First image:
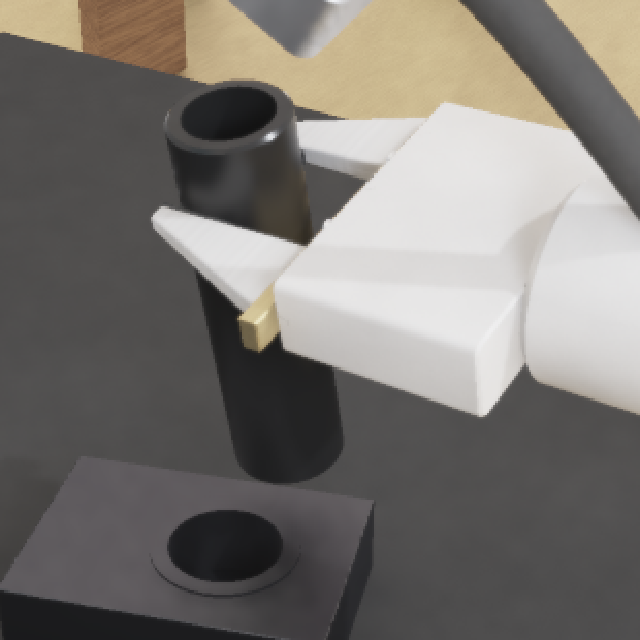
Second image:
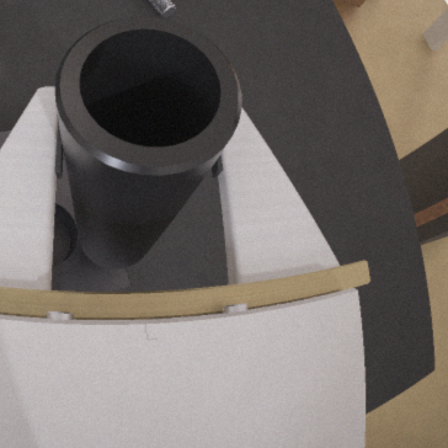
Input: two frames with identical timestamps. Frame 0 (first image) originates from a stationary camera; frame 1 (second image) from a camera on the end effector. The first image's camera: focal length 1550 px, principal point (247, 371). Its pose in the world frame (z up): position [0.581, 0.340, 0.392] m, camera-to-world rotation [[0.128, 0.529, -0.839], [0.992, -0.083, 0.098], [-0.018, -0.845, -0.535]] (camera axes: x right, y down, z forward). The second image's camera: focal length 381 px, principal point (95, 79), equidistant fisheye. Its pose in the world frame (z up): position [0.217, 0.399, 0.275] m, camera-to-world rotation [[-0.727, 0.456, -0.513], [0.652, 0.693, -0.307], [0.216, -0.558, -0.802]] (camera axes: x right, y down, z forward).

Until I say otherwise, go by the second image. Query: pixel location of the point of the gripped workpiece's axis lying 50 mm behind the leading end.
(122, 206)
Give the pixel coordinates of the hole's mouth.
(42, 233)
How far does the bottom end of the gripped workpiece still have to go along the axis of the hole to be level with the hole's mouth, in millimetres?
21.4 mm
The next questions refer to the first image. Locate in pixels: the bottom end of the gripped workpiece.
(289, 444)
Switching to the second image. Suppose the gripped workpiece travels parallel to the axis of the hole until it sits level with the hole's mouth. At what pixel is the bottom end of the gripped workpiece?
(105, 240)
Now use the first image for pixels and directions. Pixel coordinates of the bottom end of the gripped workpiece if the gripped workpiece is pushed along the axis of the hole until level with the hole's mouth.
(289, 494)
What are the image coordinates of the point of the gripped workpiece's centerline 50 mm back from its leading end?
(269, 334)
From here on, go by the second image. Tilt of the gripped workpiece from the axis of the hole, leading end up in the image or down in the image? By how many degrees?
down, 0.6°
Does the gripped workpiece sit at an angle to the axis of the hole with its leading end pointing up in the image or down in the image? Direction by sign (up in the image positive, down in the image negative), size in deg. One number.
-0.6
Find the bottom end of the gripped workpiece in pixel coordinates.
(115, 233)
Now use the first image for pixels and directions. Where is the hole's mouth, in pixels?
(225, 545)
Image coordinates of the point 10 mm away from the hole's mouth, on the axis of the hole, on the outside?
(224, 521)
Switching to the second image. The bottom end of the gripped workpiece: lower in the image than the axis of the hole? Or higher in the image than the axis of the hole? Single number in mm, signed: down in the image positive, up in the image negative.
2.4
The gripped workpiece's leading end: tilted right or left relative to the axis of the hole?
right
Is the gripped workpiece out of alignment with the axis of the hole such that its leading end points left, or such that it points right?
right
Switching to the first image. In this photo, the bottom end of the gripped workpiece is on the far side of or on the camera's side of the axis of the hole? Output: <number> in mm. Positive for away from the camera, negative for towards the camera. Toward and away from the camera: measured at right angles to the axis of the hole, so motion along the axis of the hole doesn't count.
27.6
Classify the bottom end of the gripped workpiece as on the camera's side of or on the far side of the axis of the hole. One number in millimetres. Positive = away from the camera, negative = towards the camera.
27.6
